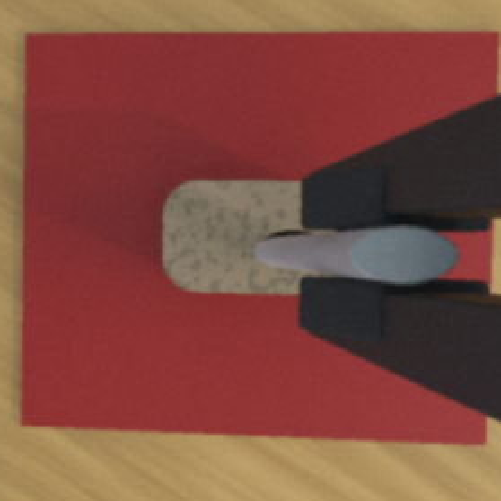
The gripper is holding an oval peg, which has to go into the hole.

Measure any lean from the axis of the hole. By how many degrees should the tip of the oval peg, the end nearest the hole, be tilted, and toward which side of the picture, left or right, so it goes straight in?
6° to the right
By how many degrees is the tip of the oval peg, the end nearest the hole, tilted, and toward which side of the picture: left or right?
6° to the left
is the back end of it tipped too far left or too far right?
right
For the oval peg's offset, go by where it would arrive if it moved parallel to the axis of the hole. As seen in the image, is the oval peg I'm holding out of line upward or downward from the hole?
downward
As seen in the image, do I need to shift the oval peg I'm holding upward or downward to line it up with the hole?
upward
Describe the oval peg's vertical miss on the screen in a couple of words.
Too far down
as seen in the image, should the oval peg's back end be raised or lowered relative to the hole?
it should be lowered.
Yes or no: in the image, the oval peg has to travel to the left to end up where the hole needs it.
No
